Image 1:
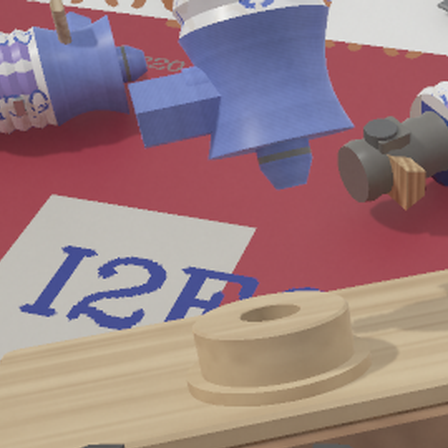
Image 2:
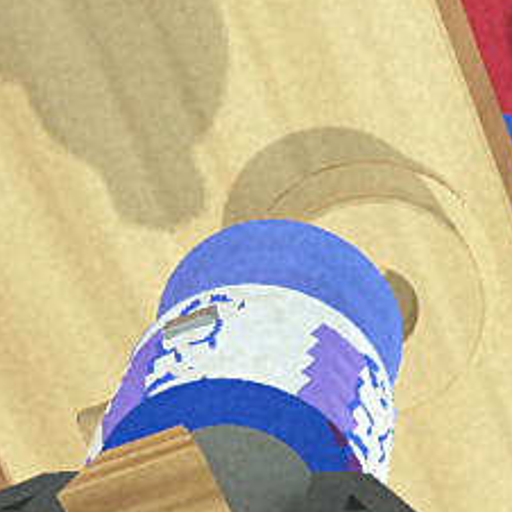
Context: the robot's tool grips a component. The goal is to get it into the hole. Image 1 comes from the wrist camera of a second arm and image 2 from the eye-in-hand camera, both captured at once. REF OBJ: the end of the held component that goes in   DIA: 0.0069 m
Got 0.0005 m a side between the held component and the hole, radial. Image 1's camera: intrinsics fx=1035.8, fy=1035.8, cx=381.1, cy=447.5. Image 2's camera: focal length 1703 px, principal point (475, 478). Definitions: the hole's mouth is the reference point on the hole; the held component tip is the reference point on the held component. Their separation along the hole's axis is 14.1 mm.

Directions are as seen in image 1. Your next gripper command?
Swing the component's back end 4 degrees right and 8 degrees to the near side, pivoting on its tip. Shift the component 5.4 mm left and 6.8 mm to the near side. Then push it straight in.
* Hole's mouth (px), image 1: (270, 312)
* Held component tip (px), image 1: (291, 187)
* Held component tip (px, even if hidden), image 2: (286, 313)
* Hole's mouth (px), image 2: (374, 310)
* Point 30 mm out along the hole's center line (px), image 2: (400, 412)
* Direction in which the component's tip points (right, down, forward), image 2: [0.00, -0.43, 0.90]
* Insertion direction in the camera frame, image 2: [-0.12, -0.34, 0.93]
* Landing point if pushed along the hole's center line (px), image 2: (284, 274)
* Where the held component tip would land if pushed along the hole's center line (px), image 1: (308, 293)
